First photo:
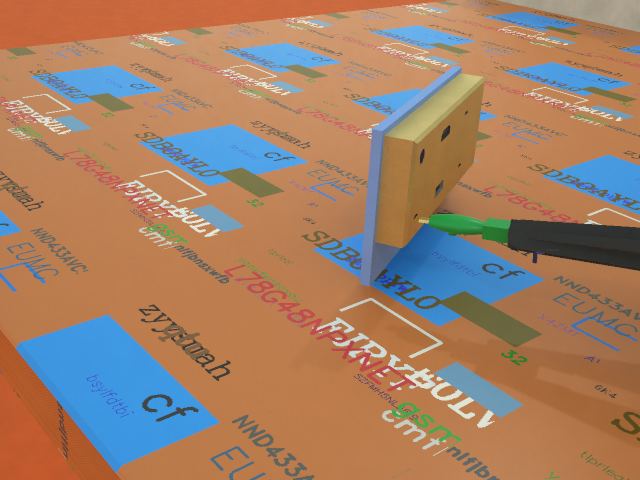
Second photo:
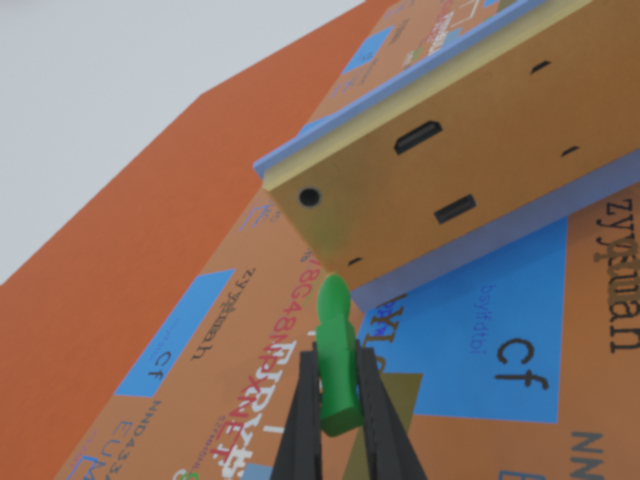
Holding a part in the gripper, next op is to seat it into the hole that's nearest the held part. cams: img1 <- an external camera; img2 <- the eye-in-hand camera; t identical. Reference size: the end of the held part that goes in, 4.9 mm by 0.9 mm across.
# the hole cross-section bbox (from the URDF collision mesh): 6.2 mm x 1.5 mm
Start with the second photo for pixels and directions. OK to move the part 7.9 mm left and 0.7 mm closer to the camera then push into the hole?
Not yet. That move goes the wrong way. Swing the part's rear end 4° farther from the camera, pivoting on its leading end. Move the part 7.9 mm right and 0.7 mm closer to the camera. Then slide it straight in.

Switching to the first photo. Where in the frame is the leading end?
(420, 219)

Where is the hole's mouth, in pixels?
(415, 216)

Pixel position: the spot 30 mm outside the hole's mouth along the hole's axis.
(483, 231)

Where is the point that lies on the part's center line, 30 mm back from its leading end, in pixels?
(490, 229)

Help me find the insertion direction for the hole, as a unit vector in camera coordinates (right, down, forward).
[-0.91, -0.22, 0.35]

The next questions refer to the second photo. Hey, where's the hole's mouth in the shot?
(354, 261)

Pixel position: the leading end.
(331, 273)

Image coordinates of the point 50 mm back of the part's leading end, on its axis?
(339, 388)

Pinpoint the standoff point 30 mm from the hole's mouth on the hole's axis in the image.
(364, 323)

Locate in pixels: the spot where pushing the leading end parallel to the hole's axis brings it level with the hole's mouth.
(330, 265)

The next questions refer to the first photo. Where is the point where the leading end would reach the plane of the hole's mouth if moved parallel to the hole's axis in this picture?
(410, 216)

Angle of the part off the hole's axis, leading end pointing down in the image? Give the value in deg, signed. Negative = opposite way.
+4

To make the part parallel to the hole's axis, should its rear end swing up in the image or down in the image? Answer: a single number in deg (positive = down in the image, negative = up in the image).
+4

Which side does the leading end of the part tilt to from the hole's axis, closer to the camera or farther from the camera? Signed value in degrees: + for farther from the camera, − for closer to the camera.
+1
